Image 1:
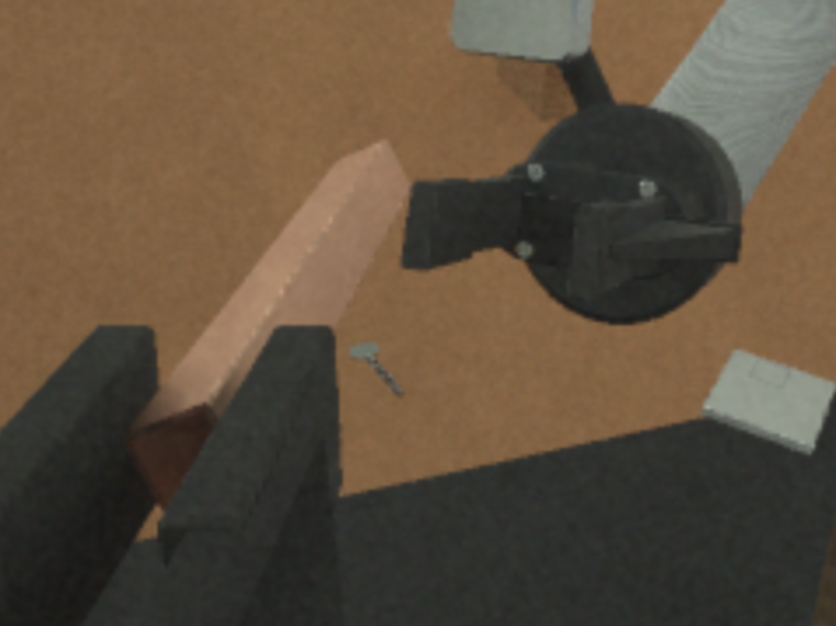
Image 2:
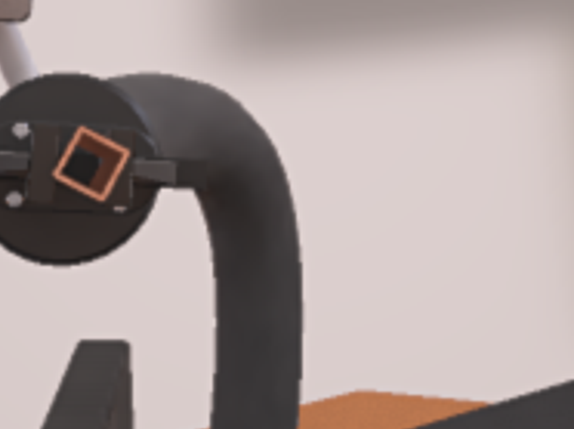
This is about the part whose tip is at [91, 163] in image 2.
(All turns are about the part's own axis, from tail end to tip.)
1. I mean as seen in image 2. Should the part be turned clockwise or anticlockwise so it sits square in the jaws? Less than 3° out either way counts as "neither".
Anticlockwise

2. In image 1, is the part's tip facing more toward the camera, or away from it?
Away
